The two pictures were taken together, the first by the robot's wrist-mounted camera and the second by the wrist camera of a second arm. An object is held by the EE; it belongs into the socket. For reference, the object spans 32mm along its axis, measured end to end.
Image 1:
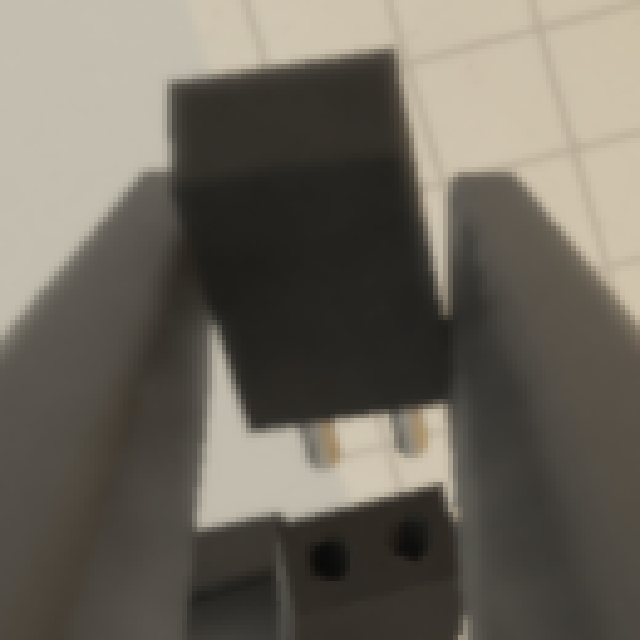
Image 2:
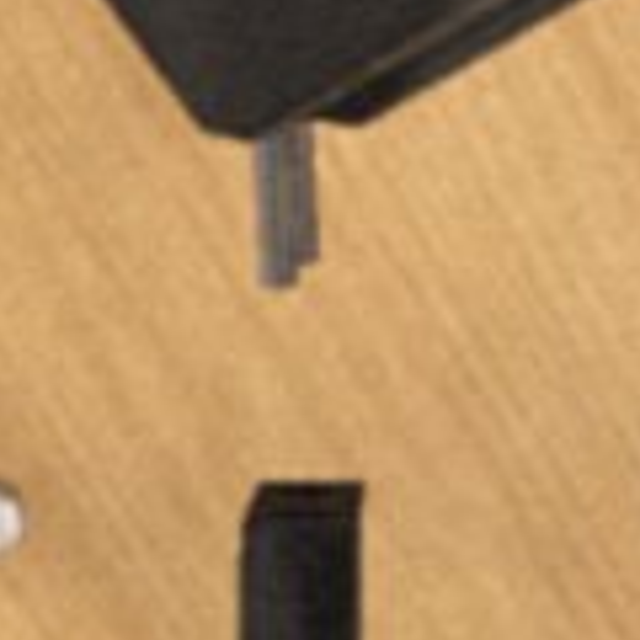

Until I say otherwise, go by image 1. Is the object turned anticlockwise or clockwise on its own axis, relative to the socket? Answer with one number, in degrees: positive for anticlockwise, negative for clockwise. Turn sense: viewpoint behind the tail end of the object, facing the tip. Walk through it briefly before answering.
Across its tip, its midline runs from [307, 456] to [428, 438]
Matched to the socket, that would run from [308, 465] to [426, 429]
So it's rolled about 9° clockwise
Answer: -9
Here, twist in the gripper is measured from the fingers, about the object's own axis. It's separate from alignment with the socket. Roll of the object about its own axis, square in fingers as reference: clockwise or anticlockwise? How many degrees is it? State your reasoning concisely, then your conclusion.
Across its tip, its midline runs from [307, 456] to [428, 438]
Square in the fingers, that would run from [307, 451] to [428, 443]
So it's rolled about 5° anticlockwise
Answer: 5° anticlockwise
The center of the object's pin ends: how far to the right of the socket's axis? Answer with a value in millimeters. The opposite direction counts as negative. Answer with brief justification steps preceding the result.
Tip at [367, 447], socket at [371, 547]
Gap along the axis ≈ 11.7 mm
Pushed straight in, it lands at [364, 536]
Its miss has a component of 7.5 px to the left
Scale that way ≈ 16.45 px/mm
Offset = 7.5 / 16.45 = 0.5 mm
Answer: -0.5
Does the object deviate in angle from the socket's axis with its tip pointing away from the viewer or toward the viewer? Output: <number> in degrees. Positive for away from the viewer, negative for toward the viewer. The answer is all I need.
-1
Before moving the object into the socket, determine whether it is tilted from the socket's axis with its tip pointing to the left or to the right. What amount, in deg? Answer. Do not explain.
8° right
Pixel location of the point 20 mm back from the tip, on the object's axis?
[319, 254]
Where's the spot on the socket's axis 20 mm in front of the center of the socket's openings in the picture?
[378, 388]
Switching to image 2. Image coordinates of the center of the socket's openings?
[304, 501]
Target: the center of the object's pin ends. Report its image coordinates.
[291, 273]
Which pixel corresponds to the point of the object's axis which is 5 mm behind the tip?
[285, 177]
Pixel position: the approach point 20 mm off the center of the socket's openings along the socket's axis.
[307, 110]
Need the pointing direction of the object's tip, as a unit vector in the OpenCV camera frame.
[0.06, 0.99, 0.09]
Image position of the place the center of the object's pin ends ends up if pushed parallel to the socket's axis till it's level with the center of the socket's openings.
[289, 502]
